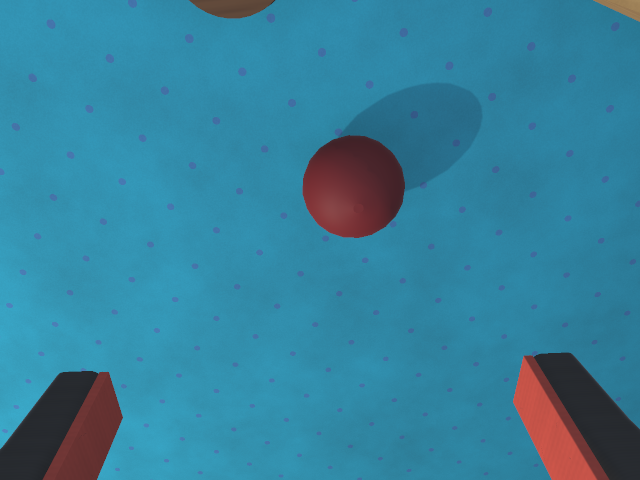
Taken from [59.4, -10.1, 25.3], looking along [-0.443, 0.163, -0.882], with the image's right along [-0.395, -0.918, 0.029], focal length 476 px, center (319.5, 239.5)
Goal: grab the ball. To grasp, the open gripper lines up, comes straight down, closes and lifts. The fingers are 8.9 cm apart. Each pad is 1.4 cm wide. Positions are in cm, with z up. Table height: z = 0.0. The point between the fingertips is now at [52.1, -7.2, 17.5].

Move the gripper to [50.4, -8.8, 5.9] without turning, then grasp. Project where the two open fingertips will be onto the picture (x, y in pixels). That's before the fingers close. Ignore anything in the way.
[260, 210] and [458, 204]

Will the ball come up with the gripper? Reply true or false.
false
